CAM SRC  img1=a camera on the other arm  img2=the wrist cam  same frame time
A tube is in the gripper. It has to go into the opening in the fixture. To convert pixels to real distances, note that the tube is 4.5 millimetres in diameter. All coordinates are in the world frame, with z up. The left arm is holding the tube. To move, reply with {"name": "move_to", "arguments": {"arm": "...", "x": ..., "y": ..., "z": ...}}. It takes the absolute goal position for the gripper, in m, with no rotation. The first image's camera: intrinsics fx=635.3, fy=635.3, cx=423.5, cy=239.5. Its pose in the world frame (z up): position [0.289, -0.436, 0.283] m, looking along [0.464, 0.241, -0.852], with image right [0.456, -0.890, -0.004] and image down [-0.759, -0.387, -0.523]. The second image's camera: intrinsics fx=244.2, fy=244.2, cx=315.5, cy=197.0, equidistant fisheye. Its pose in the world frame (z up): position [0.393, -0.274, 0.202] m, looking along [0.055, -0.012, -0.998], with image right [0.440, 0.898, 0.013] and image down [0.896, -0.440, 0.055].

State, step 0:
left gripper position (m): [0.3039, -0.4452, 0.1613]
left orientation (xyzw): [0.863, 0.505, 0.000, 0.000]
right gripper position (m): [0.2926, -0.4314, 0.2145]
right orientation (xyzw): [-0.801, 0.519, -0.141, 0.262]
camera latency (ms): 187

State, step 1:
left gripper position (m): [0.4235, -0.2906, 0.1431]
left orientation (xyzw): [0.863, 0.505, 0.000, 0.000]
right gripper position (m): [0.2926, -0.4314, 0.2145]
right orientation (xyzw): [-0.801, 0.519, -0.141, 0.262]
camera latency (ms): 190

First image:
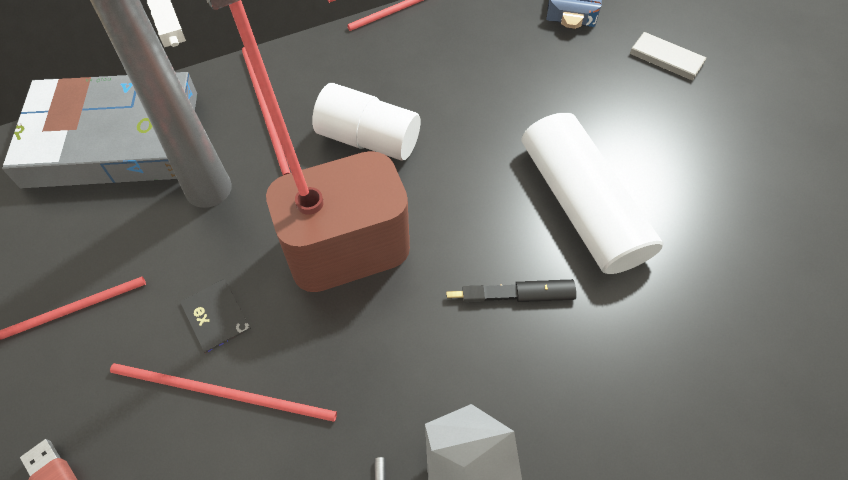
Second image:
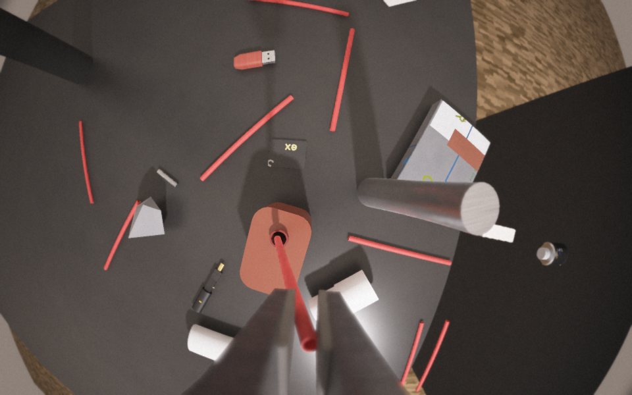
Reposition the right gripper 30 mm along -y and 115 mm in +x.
{"name": "move_to", "arguments": {"arm": "right", "x": 0.4076, "y": -0.4614, "z": 0.2145}}
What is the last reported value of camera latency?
190 ms
